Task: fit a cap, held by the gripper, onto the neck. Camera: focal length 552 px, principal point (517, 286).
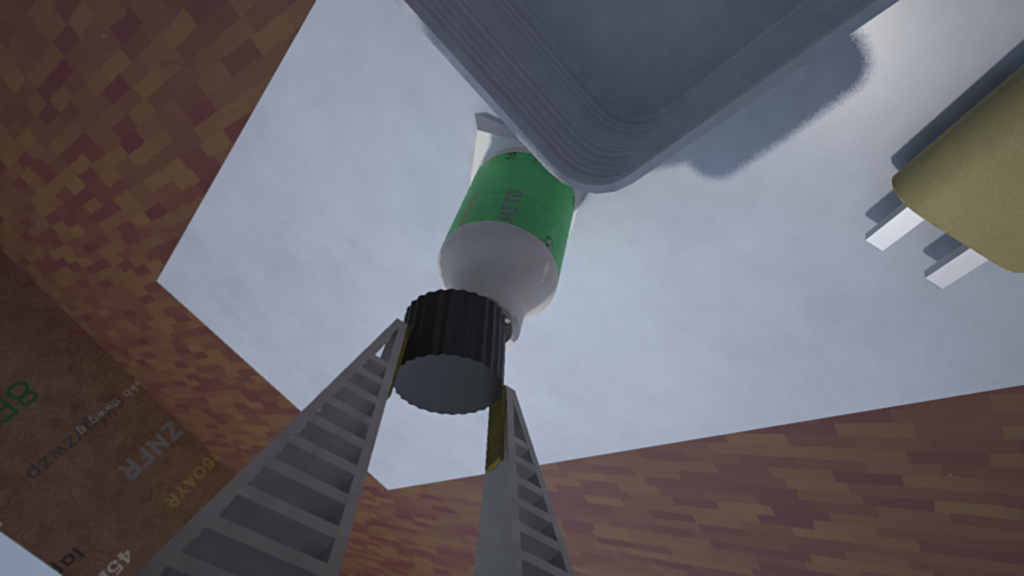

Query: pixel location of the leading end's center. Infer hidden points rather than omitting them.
(455, 322)

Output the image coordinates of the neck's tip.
(479, 325)

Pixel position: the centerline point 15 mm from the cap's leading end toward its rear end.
(450, 362)

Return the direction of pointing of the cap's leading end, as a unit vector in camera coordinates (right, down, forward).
[0.02, -0.74, 0.68]

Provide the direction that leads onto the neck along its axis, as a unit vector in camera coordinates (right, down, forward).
[0.20, -0.68, 0.70]

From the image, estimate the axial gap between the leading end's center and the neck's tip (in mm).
4.2

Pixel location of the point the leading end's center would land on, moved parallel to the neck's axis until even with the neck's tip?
(459, 313)

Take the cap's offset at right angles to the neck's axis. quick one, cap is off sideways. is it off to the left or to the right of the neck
to the left

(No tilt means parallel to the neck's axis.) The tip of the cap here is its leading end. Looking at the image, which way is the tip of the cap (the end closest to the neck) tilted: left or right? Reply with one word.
left

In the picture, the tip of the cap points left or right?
left

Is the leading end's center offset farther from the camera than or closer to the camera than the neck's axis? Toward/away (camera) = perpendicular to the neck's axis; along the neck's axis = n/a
Closer
